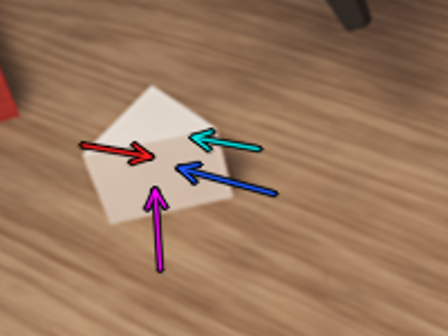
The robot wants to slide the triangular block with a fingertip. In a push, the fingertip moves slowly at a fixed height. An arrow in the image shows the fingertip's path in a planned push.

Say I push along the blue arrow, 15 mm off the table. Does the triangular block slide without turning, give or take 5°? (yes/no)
no
